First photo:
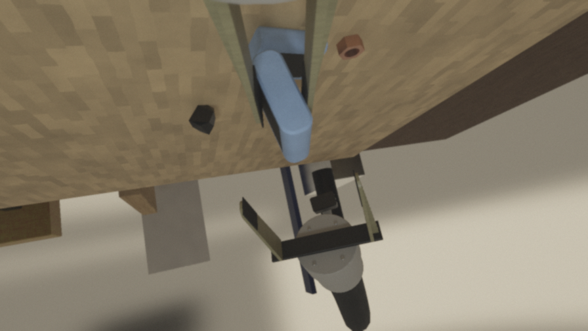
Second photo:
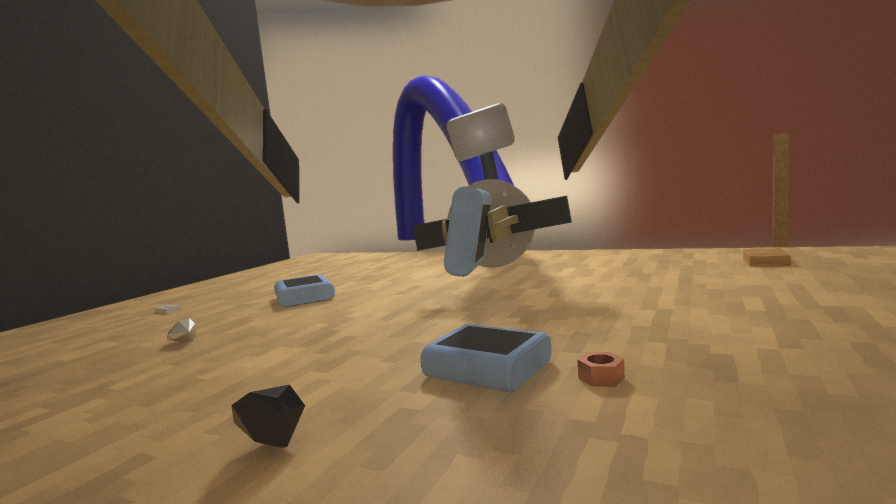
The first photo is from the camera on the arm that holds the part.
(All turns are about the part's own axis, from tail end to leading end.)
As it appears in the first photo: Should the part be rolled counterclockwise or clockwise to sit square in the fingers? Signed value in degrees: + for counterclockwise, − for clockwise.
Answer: -18.8
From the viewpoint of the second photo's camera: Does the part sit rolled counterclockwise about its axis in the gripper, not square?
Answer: No
